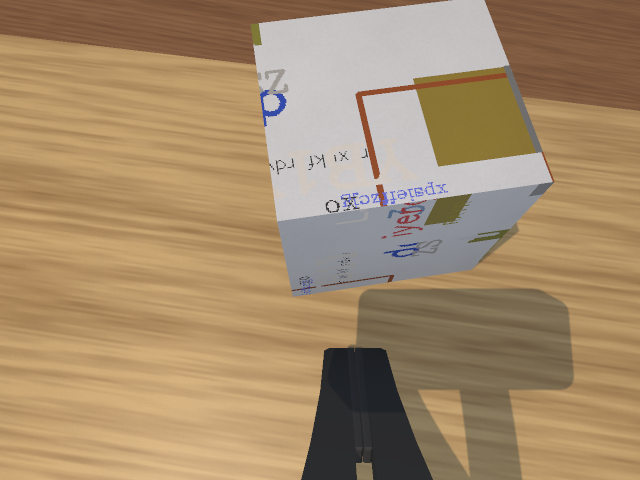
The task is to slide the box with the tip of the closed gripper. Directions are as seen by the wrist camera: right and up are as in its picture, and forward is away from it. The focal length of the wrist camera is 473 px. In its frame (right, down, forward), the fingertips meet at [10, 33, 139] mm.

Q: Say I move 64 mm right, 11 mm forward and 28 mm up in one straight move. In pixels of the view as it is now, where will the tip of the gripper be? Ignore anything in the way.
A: [553, 255]

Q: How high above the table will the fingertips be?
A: 34 mm

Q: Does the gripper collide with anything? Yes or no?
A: No
